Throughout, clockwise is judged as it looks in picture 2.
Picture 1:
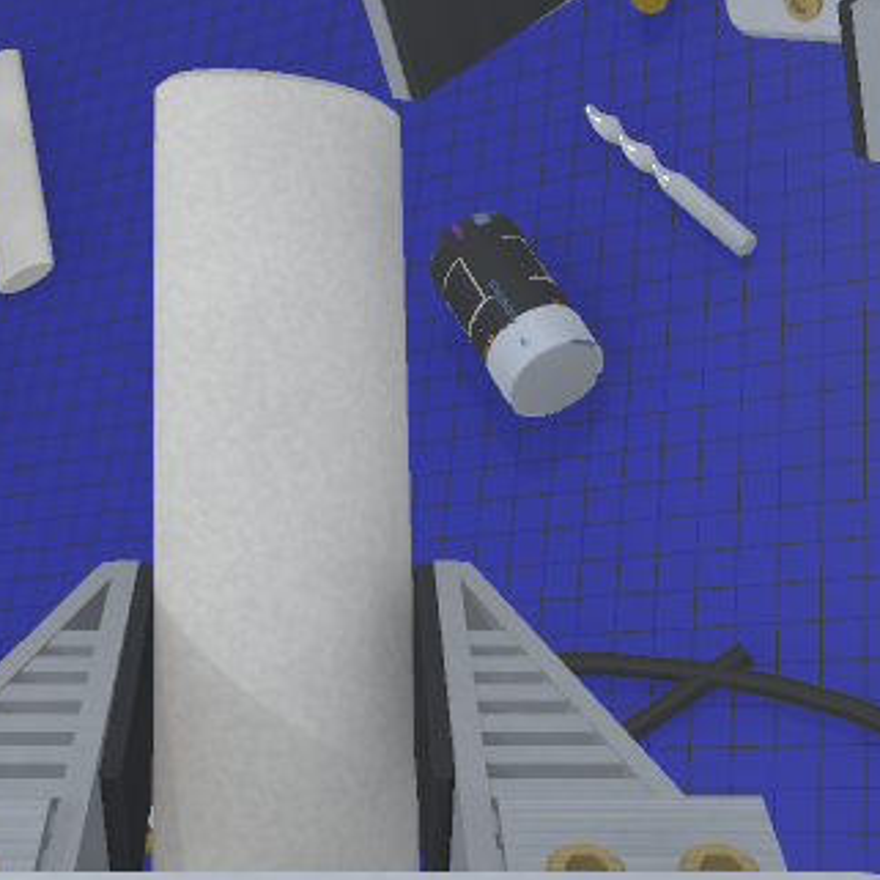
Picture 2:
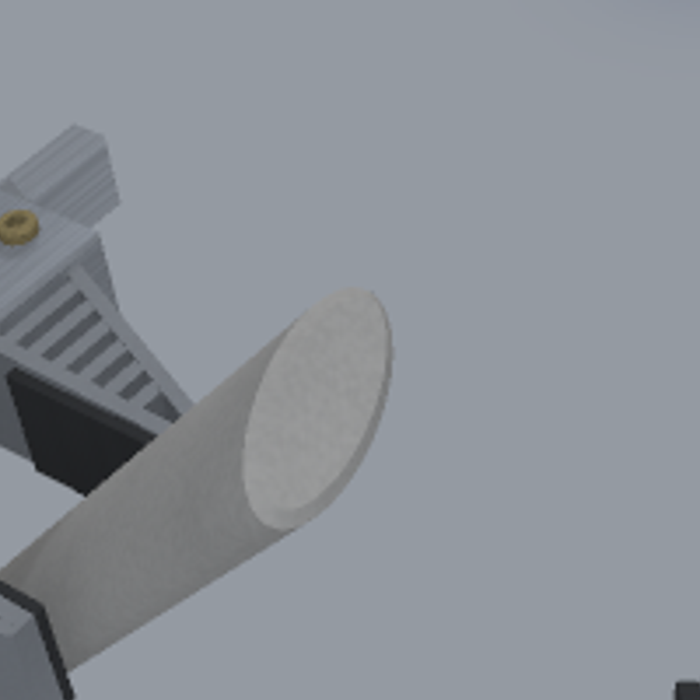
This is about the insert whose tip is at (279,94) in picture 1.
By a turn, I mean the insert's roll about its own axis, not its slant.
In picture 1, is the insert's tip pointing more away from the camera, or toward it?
Away
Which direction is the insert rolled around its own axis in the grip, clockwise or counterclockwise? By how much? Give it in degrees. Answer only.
20° counterclockwise
